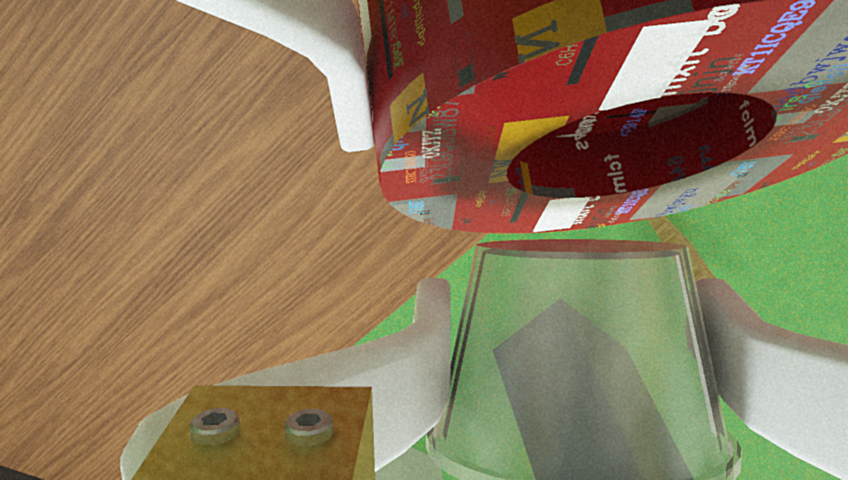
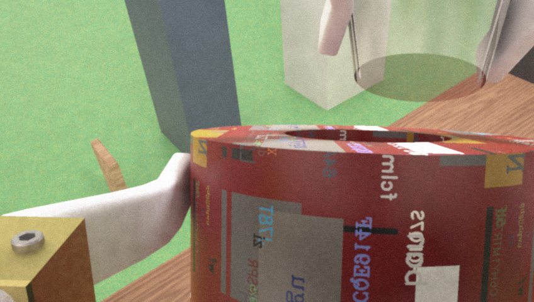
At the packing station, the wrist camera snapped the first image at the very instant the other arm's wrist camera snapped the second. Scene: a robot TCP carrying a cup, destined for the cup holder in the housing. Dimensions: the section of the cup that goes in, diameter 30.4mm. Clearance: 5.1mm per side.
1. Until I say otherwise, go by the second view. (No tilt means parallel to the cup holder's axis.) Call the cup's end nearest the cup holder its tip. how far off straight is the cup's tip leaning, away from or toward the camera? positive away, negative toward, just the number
-20°

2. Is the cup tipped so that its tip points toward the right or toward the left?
Its tip points toward the left.

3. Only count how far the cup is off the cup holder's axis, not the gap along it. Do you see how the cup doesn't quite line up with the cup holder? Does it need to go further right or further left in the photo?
It needs to go further left.

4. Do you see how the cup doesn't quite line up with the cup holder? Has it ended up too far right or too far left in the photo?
It's ended up too far right.

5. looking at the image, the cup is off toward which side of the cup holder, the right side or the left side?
the right side
